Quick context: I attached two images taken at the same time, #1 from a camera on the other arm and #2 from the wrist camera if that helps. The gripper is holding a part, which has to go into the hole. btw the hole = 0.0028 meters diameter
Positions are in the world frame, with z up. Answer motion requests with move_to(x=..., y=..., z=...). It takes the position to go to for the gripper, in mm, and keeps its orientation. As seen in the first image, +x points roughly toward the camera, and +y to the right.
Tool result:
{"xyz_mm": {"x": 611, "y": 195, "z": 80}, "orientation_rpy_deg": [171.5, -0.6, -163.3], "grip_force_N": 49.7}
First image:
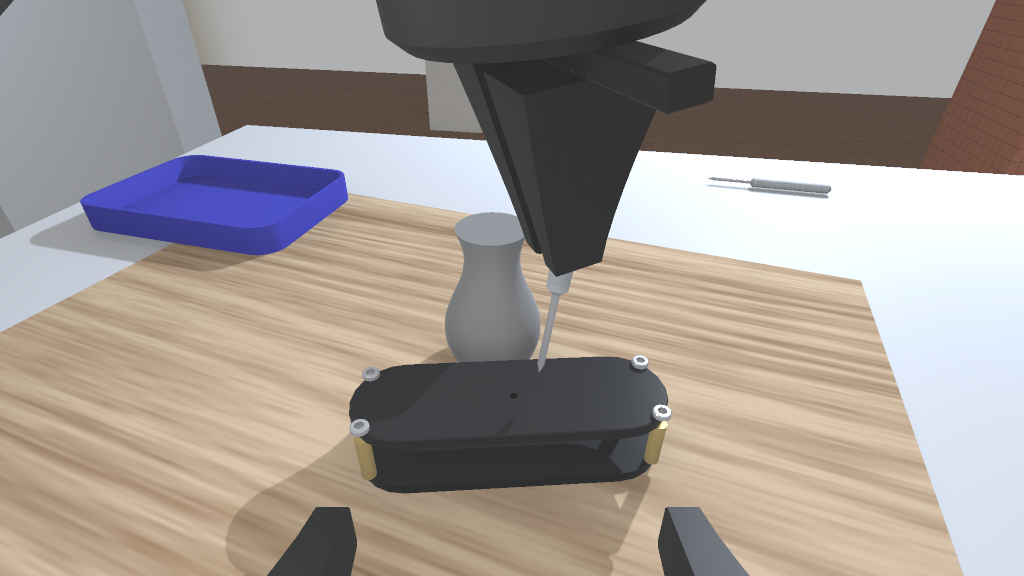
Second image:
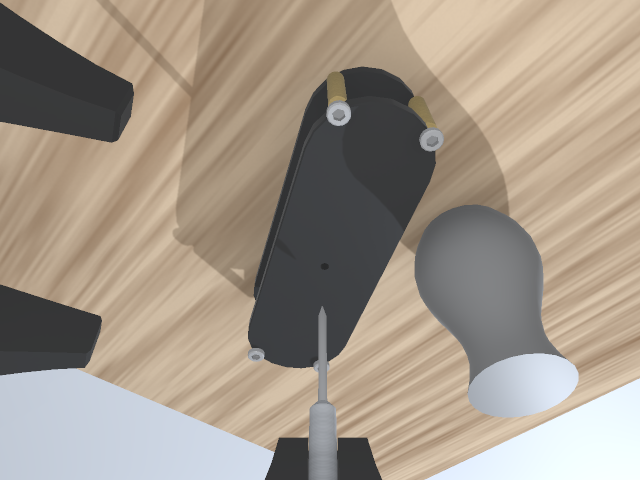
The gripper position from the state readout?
{"x": 611, "y": 195, "z": 80}
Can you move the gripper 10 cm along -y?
move_to(x=611, y=95, z=80)
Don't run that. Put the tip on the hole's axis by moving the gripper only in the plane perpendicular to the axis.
move_to(x=613, y=186, z=80)
